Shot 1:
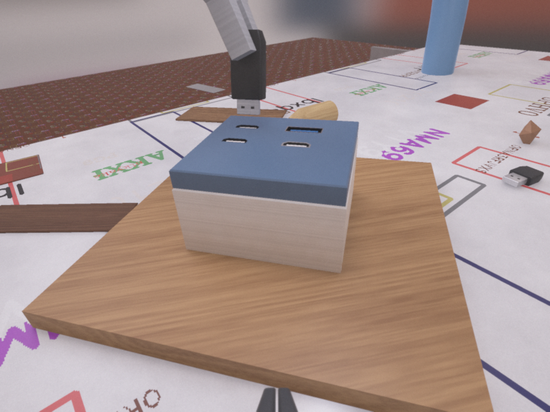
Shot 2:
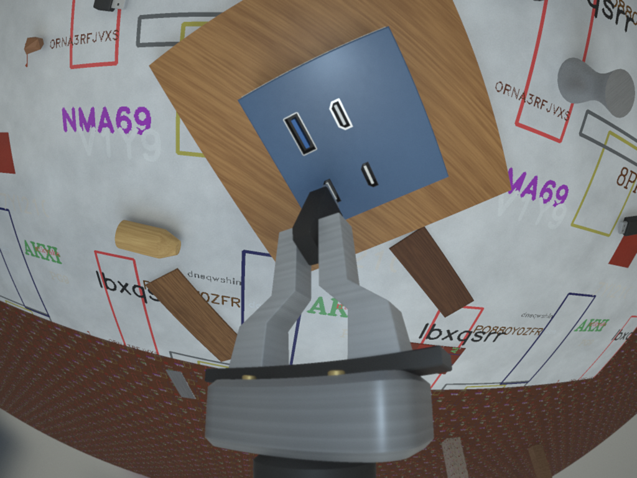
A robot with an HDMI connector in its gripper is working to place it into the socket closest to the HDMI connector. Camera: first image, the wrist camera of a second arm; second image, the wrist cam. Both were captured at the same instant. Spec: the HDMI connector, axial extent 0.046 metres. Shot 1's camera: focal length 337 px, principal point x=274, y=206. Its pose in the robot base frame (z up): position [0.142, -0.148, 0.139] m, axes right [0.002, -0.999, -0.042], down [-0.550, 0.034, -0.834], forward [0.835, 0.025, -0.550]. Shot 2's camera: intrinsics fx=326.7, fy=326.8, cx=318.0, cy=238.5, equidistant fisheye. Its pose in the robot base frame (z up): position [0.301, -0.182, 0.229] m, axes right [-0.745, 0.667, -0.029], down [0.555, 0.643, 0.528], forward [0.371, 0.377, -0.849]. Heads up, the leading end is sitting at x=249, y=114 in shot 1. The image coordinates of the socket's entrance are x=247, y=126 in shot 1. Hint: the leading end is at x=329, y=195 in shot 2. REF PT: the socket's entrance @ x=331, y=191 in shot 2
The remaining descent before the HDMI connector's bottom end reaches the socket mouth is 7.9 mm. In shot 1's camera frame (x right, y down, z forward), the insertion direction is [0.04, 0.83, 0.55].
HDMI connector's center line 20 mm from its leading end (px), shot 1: x=248, y=79
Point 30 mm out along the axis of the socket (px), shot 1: x=243, y=76
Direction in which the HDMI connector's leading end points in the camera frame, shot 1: [-0.01, 0.92, 0.38]
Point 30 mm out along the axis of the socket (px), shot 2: x=331, y=217
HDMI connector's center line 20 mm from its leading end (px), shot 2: x=322, y=216
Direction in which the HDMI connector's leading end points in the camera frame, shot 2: [0.21, -0.59, 0.78]
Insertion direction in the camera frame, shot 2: [0.03, -0.53, 0.85]
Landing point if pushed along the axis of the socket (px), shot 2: x=329, y=189
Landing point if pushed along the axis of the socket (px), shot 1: x=250, y=126
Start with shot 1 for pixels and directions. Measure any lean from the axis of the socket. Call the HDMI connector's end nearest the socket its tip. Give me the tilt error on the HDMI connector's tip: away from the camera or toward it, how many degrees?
Toward the camera, 11°
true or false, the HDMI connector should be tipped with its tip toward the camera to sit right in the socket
false
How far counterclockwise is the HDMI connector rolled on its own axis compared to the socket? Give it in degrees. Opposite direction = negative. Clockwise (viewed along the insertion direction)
0
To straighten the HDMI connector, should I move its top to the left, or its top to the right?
Top to the left
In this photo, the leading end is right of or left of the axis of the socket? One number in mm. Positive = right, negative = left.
1
